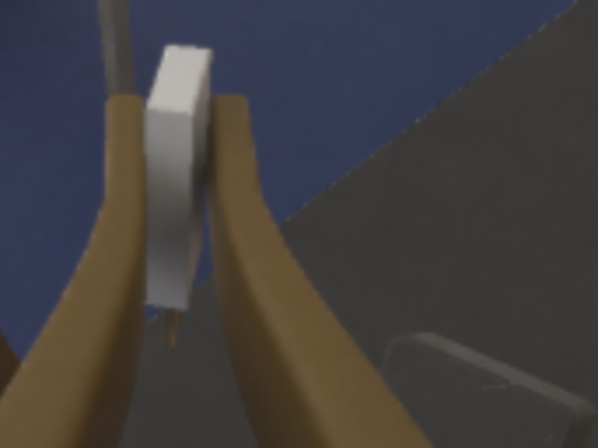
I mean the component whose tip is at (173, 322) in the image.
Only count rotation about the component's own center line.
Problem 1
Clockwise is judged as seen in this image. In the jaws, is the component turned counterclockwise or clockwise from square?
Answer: Clockwise
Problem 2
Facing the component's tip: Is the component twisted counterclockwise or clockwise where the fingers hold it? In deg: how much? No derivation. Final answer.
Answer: 11.9 degrees counterclockwise
